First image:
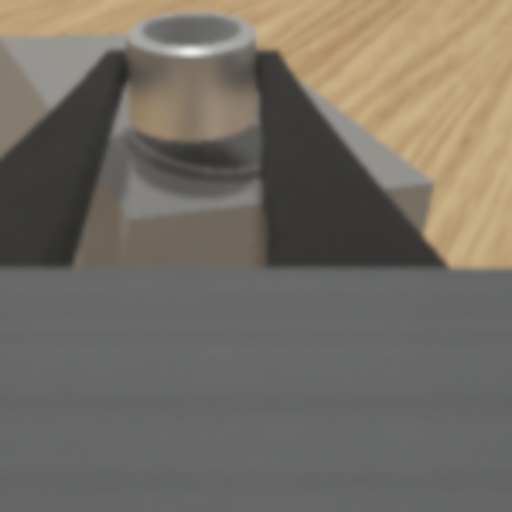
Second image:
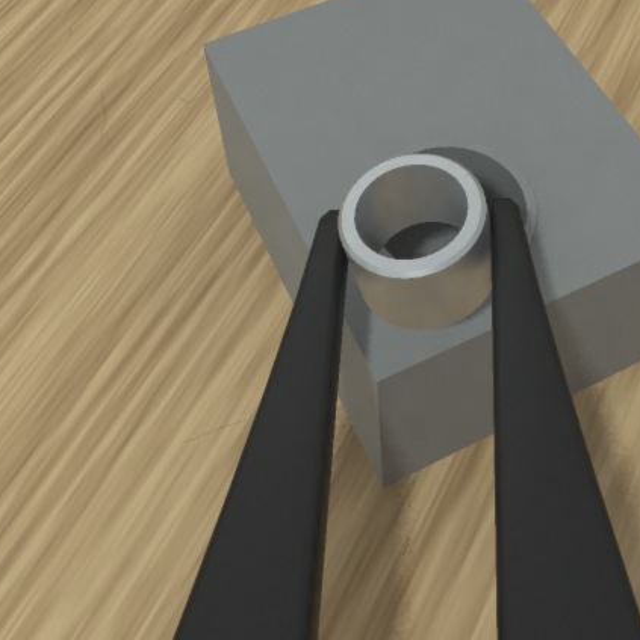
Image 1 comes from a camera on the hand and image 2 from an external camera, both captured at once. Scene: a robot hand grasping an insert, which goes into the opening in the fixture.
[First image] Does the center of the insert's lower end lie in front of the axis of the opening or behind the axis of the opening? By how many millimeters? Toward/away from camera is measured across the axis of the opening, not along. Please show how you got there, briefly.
The first image: bottom at [192, 114], opening at [203, 134]
The second image: bottom at [427, 266], opening at [448, 208]
Let g be the gap along the axis, d the offset away from the first image's camera, and s the offset to the right in the first image
s ≈ -2.9 mm
In the first image it looks 3.2 mm out along the axis: 0.91 g + 0.41 d = 3.2
In the second image it looks -9.7 mm out along the axis: 0.57 g + 0.82 d - 0.01 s = -9.7
Solving: g = 12.9 mm, d = -20.8 mm
So: 20.8 mm in front

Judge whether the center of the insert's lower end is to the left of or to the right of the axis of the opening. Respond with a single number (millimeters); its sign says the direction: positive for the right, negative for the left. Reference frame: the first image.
-2.9

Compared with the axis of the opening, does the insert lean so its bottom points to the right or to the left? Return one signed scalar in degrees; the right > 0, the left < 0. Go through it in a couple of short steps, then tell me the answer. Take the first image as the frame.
Bottom at [192, 114]
10 mm back along its center line: [192, 62]
If it were straight, that would be at [201, 63]
The difference has a component of 9.1 px to the left
At about 5.49 px/mm, that's 9.1 / 5.49 = 1.7 mm
Its top leans asin(1.7 / 10) = 10° that way, so its bottom points to the right
So: +10
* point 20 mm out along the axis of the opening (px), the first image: [219, 43]
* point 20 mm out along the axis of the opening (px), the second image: [451, 142]
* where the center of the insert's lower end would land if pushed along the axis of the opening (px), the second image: [426, 306]
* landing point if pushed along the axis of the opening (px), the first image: [181, 178]
